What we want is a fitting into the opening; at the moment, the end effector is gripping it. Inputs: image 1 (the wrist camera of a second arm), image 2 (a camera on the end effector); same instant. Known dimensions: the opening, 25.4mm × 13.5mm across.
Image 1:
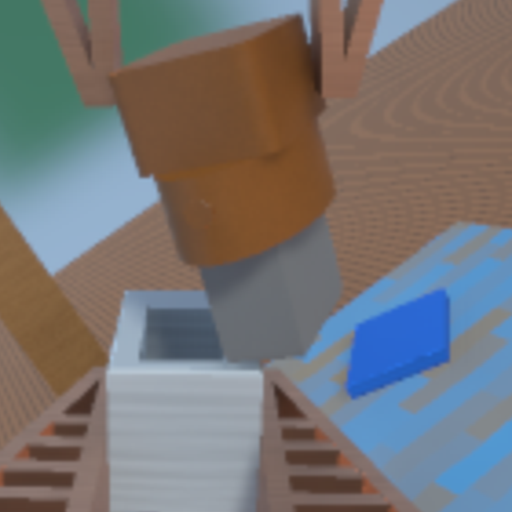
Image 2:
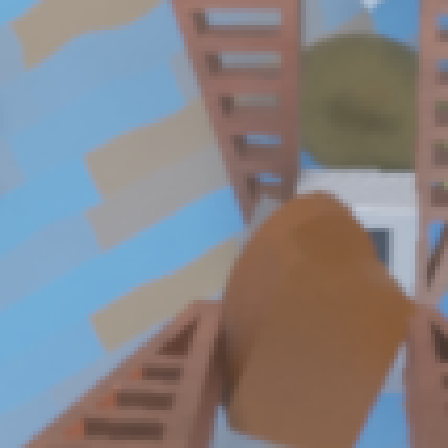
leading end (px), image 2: (267, 261)
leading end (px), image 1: (288, 327)
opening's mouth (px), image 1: (182, 332)
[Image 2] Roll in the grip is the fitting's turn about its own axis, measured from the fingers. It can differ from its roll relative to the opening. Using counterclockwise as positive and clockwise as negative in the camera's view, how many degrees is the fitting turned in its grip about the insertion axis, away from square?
-21.9°
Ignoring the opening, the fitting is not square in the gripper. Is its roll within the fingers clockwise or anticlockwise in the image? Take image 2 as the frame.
Clockwise
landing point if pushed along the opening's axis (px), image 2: (269, 255)
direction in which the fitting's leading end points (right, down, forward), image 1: [0.31, 0.88, 0.37]
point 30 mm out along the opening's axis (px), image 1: (182, 161)
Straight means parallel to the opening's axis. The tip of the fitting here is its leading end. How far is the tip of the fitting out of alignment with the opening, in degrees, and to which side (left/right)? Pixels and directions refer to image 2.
15.8 degrees, left
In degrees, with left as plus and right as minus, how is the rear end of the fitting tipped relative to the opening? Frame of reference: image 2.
-15.8°
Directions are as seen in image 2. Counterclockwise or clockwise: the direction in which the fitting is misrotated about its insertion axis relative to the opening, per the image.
clockwise
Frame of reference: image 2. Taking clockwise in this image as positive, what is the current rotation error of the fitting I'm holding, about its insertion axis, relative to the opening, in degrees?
+22.0°
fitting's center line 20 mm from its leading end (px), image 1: (258, 213)
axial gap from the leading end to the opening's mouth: 3.7 mm
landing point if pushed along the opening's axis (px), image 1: (287, 347)
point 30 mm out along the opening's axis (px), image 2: (351, 351)
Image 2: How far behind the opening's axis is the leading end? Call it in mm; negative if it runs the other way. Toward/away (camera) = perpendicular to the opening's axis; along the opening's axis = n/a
-3.5
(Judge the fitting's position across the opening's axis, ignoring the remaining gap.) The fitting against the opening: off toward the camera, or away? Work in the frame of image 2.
toward the camera
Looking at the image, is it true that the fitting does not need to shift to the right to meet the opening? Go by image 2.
No
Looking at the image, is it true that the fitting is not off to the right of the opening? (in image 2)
Yes
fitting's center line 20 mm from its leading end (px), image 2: (287, 299)
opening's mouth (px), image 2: (356, 288)
